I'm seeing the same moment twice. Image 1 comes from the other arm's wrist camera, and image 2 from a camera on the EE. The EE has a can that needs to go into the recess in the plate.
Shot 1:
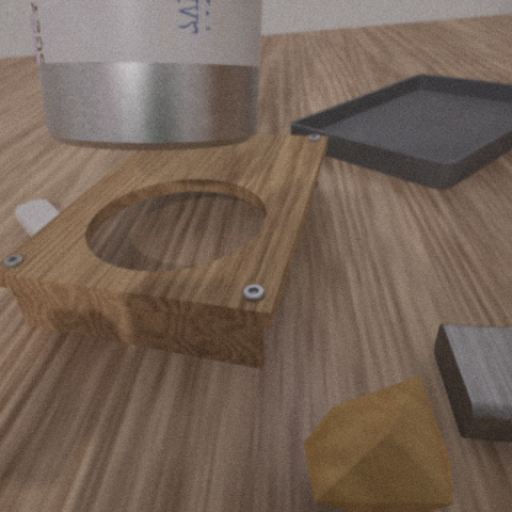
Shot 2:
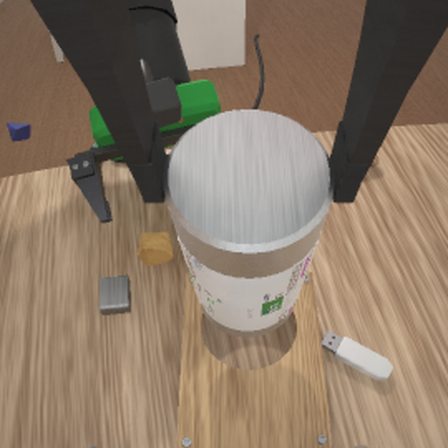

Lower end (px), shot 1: [155, 136]
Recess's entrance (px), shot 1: [175, 217]
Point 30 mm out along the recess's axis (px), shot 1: [160, 131]
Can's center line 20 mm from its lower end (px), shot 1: [152, 60]
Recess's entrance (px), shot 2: [248, 325]
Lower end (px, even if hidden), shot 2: [247, 289]
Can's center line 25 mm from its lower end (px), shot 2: [247, 274]
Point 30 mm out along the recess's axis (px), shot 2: [250, 300]
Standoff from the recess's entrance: 31.0 mm
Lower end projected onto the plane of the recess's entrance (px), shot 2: [245, 315]
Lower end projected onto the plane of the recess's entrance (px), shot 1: [172, 228]
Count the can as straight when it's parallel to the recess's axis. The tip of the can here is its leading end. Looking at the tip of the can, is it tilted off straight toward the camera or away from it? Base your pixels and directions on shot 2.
Away
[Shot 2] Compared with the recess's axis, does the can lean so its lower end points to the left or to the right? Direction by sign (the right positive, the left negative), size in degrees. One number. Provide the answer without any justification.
1
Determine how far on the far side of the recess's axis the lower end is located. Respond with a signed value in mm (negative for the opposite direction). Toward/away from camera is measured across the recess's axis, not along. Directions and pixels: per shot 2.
6.8
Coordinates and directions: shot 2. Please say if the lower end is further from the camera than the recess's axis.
Yes
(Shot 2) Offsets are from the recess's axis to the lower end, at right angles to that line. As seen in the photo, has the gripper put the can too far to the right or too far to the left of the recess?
It has put it too far to the left.
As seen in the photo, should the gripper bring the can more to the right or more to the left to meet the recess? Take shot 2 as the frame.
It should bring it more to the right.
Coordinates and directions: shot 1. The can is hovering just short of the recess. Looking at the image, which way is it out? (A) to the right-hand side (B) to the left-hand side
B
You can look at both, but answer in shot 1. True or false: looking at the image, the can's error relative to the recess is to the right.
False
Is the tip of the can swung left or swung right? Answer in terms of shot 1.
It's swung left.
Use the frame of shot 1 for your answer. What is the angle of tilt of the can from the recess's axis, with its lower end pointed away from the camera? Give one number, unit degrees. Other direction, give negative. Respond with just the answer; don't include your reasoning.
-11
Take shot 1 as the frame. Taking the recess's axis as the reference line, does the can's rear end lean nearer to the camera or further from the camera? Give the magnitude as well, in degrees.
11° further
